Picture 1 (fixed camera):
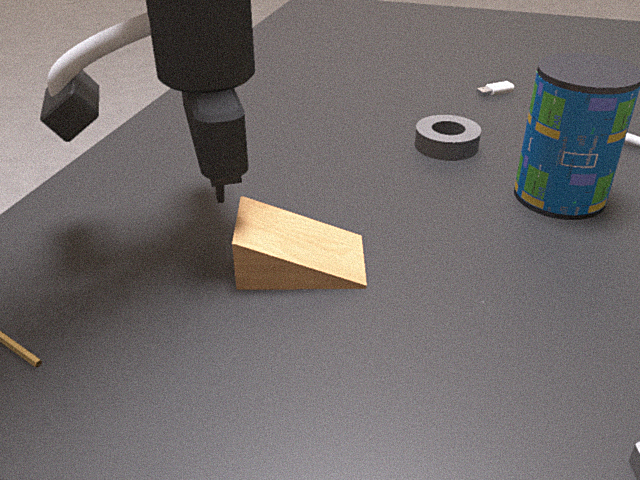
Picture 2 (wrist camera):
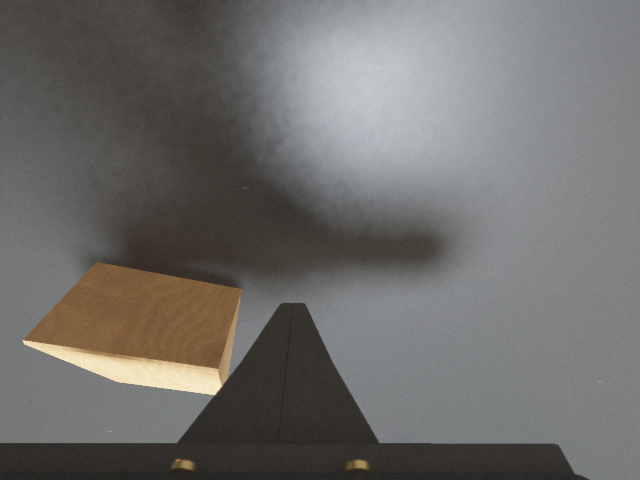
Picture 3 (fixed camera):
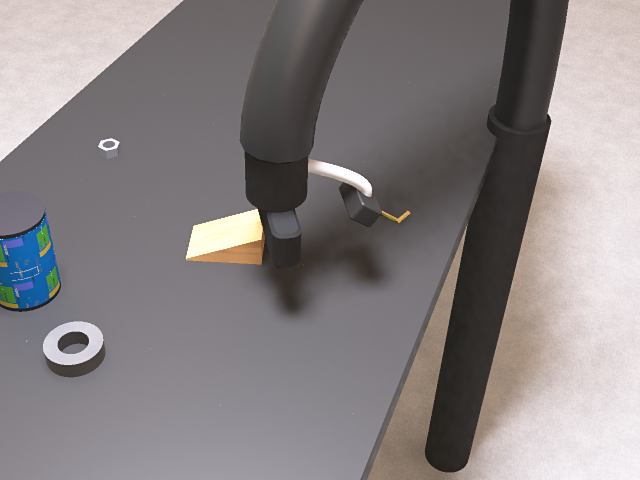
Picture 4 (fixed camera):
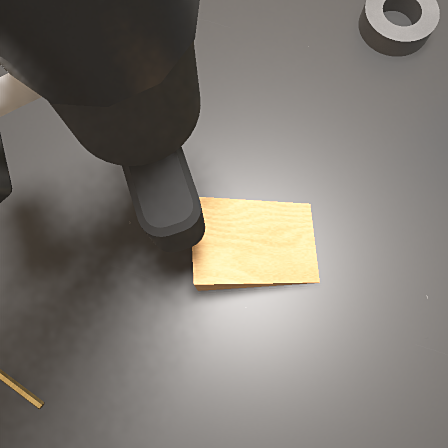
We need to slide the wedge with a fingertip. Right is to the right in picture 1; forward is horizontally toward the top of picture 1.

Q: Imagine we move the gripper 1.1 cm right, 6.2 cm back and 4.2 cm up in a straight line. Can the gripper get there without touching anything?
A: Yes
